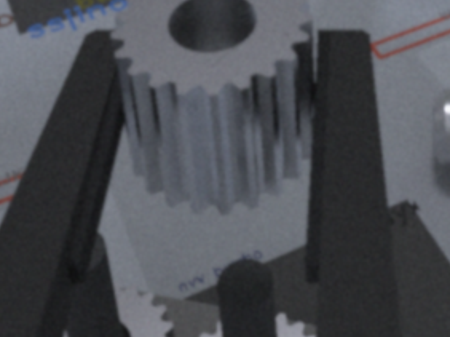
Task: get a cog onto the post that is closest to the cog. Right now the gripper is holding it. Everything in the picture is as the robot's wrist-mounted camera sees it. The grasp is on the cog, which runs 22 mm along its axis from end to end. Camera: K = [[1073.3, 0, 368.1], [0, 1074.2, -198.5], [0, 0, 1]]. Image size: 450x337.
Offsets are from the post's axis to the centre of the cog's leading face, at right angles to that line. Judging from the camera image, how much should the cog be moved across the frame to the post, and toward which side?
1.1 mm toward the right

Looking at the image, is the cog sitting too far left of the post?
Yes

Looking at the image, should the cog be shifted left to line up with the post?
No
